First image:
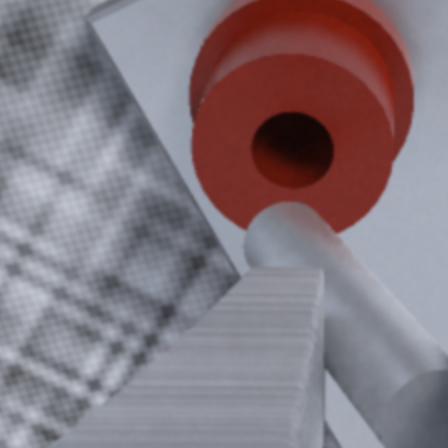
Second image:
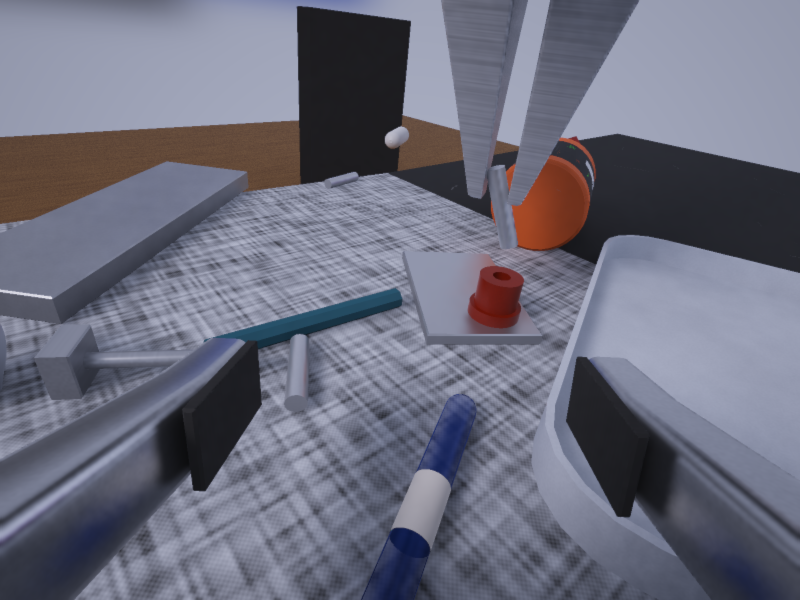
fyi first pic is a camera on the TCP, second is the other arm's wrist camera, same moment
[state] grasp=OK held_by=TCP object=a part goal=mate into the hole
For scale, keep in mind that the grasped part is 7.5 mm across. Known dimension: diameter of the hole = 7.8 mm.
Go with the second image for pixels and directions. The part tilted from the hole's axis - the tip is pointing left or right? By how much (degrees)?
right, 22°
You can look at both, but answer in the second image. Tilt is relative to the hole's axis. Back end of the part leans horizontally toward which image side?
Left
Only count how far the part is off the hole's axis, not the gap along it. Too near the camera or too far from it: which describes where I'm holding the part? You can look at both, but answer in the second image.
Too far from it.
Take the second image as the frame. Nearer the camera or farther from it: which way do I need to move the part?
Nearer the camera.
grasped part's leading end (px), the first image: (285, 242)
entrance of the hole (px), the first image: (292, 150)
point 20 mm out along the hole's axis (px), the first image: (276, 239)
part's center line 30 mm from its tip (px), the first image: (415, 398)
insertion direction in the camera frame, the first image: [-0.01, -0.38, 0.92]
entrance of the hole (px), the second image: (501, 276)
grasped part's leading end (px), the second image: (509, 245)
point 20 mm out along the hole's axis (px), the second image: (512, 233)
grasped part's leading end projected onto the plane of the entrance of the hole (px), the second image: (502, 272)
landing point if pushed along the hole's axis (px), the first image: (294, 184)
